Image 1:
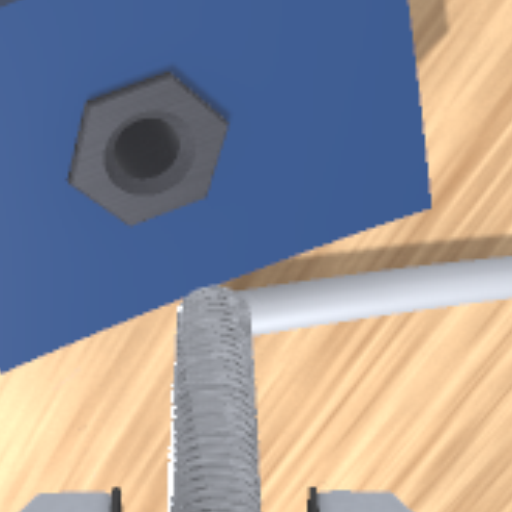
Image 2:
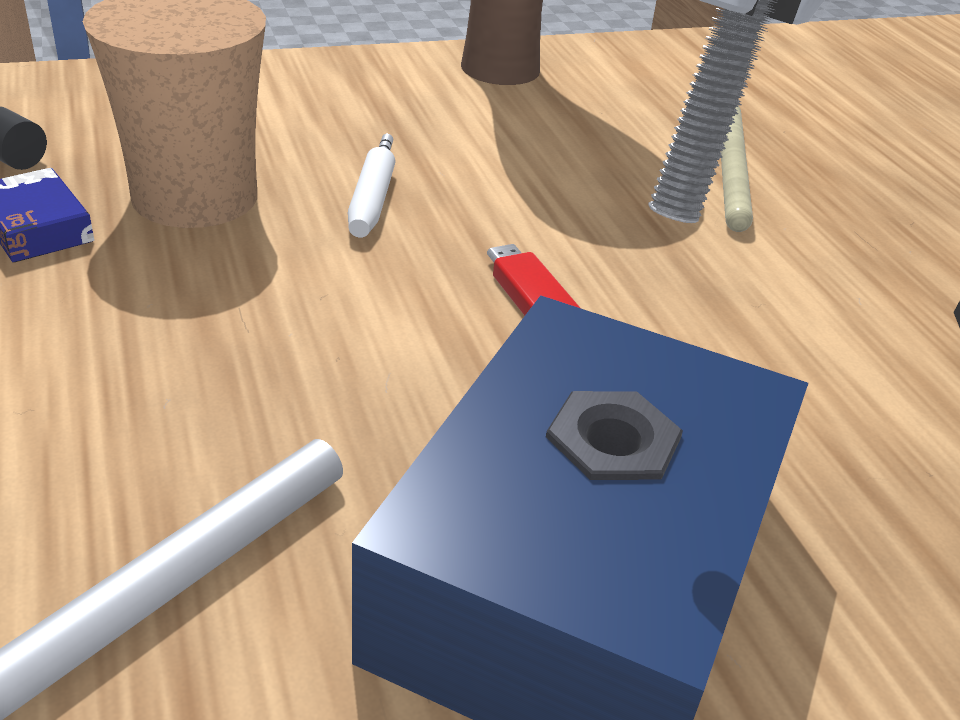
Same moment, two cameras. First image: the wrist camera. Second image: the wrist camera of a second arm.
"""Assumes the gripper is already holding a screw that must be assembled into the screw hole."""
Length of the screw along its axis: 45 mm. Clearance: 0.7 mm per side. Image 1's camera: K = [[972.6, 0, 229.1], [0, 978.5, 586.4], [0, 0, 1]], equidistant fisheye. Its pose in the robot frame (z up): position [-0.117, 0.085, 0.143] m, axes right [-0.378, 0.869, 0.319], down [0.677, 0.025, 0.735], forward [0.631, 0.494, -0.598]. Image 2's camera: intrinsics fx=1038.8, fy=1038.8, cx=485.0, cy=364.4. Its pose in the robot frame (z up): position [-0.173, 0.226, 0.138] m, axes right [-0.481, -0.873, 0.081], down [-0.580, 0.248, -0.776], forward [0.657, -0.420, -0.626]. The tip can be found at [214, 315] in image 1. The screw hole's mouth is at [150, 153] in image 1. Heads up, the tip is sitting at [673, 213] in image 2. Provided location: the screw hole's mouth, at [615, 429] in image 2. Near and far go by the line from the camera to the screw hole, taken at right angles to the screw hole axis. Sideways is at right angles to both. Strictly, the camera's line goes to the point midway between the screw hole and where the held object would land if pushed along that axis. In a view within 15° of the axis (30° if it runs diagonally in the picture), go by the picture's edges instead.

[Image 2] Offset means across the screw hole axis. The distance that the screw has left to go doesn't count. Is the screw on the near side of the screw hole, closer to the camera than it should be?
No

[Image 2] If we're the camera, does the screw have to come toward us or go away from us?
toward us

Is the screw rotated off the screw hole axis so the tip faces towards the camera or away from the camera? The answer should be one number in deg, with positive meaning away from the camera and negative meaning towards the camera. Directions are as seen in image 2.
-16

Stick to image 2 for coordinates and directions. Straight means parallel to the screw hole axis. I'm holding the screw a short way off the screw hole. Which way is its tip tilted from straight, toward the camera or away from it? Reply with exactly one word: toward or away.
toward

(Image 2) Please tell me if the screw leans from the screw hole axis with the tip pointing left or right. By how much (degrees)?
left, 7 deg

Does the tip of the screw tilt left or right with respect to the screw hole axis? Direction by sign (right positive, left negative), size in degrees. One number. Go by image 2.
-7

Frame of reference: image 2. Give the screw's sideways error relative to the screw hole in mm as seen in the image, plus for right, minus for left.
+1.5 mm

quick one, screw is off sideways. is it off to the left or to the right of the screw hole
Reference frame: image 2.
to the right
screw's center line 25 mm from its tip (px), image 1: [214, 484]
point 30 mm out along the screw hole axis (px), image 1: [218, 259]
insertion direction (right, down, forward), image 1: [-0.32, -0.74, 0.60]
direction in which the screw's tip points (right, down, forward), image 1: [-0.01, -0.78, 0.63]
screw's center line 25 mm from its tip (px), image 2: [733, 43]
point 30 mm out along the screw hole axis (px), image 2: [647, 282]
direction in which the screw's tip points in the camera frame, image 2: [-0.26, 0.88, 0.40]
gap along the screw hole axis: 40.3 mm
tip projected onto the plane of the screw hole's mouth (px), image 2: [627, 417]
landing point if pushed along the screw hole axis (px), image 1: [123, 158]
